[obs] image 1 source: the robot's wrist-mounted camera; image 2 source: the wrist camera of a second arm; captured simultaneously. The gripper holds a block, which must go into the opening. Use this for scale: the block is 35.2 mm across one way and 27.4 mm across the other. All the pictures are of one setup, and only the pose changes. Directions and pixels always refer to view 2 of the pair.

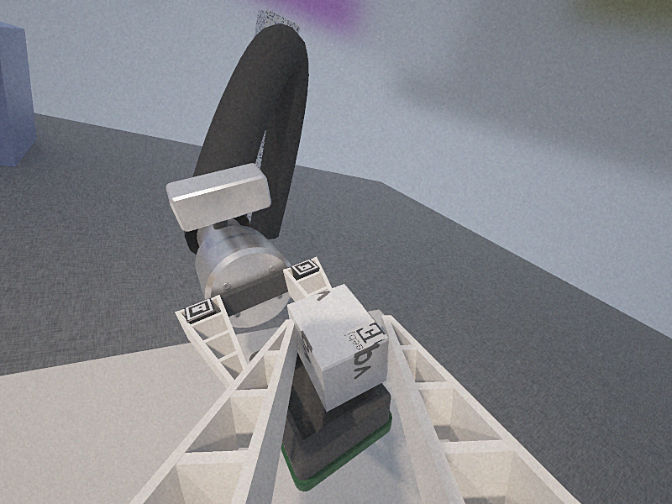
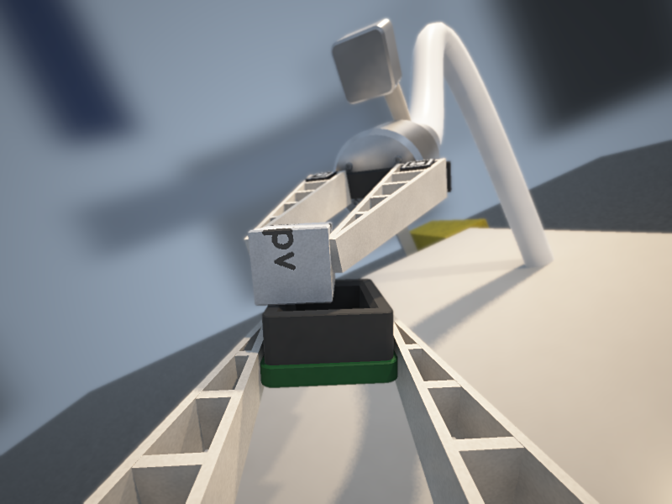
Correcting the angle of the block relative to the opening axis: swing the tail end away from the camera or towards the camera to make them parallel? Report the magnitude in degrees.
1 deg away
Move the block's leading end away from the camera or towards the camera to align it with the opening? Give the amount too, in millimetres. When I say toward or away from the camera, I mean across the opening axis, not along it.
0.9 mm towards
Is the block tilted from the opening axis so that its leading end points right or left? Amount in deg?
2 deg right
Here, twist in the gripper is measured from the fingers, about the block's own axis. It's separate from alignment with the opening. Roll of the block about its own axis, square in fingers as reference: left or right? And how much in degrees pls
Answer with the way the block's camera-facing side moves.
26 deg right
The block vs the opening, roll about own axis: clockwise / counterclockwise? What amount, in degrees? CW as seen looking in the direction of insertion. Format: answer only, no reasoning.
4 deg clockwise
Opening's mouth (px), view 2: (327, 293)
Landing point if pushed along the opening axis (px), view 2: (301, 293)

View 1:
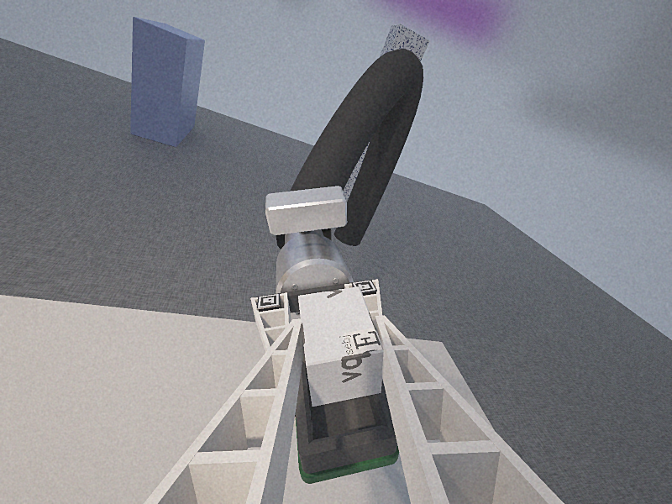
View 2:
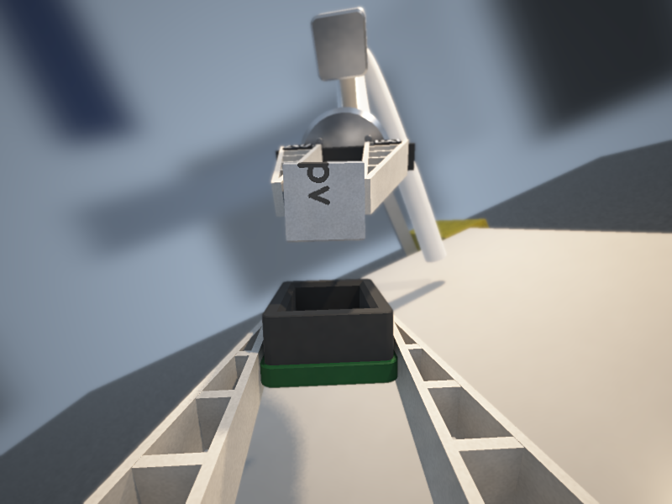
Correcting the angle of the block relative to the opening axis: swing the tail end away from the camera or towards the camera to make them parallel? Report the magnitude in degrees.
0 deg
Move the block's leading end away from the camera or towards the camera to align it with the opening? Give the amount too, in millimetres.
1.2 mm towards
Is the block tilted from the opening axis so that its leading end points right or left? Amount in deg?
0 deg
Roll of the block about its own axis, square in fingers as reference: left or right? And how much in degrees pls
9 deg right
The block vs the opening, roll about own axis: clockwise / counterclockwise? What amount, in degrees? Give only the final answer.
0 deg
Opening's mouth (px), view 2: (327, 293)
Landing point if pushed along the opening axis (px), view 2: (327, 292)

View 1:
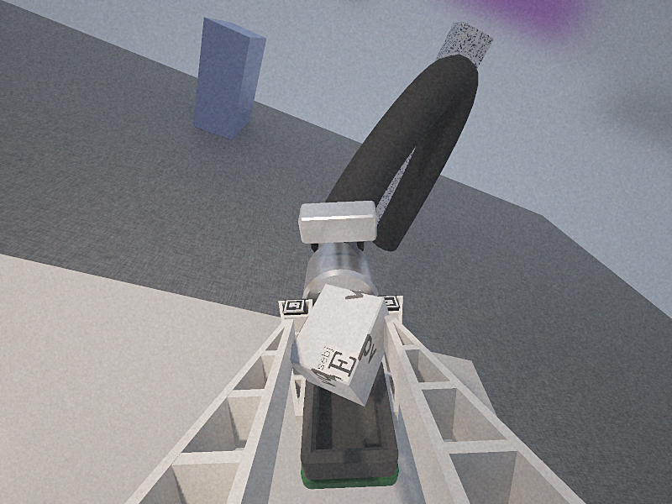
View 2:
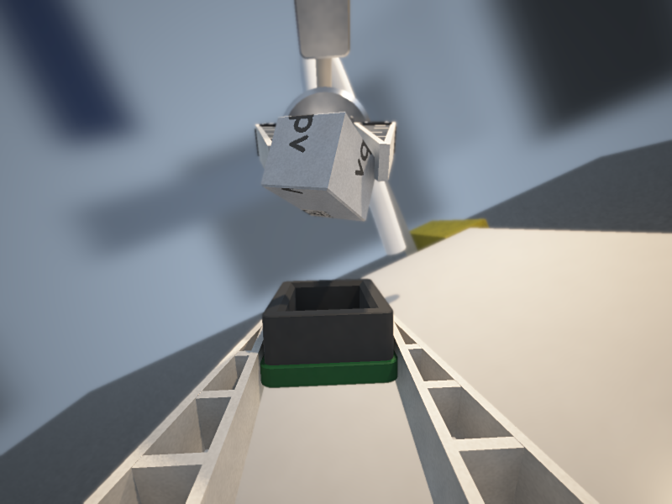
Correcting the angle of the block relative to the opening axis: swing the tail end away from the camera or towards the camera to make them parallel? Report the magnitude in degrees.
13 deg towards
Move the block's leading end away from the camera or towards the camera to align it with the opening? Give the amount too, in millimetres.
3.2 mm away
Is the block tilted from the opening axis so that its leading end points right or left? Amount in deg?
15 deg left
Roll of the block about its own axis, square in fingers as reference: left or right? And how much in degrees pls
28 deg left
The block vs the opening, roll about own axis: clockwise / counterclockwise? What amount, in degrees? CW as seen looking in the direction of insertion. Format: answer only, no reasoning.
29 deg clockwise
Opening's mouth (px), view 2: (327, 293)
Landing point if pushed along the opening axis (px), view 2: (320, 295)

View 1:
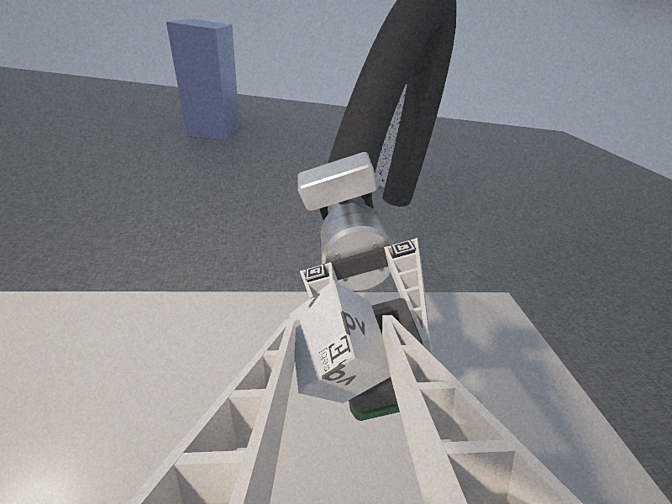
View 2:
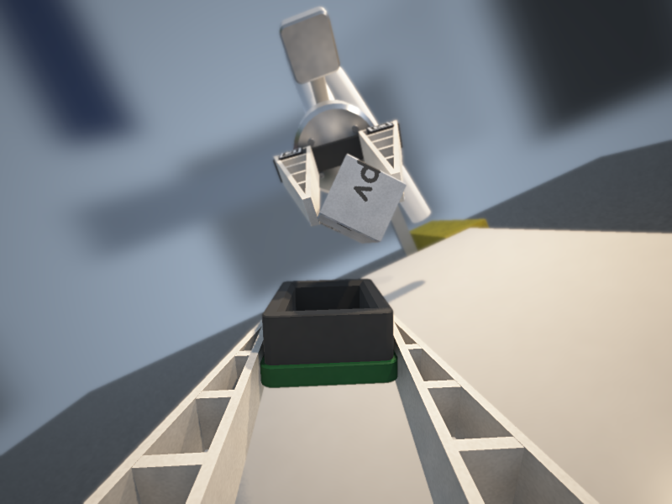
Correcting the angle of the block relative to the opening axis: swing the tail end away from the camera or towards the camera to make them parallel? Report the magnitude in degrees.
9 deg towards
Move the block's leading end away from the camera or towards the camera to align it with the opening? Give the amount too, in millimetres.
17.5 mm towards
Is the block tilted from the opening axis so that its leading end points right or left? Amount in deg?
26 deg left
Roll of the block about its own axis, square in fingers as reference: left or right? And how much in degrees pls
13 deg right
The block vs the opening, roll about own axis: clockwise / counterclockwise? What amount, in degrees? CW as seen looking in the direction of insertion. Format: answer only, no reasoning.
3 deg counterclockwise
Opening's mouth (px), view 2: (327, 293)
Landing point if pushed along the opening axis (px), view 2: (344, 282)
